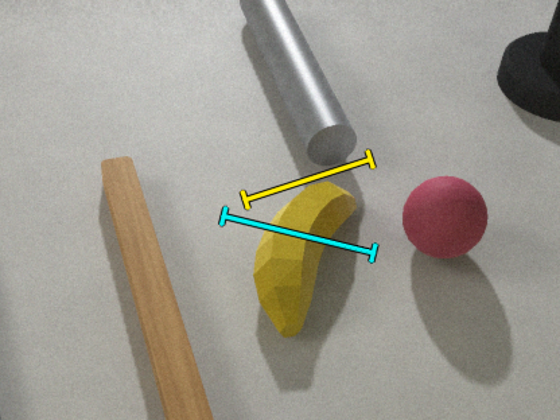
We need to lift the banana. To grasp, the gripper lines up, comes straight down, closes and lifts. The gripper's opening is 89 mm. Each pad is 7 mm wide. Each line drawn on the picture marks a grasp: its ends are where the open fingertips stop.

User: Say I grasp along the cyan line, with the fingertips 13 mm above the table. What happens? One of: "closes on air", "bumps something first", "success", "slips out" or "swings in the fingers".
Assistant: success
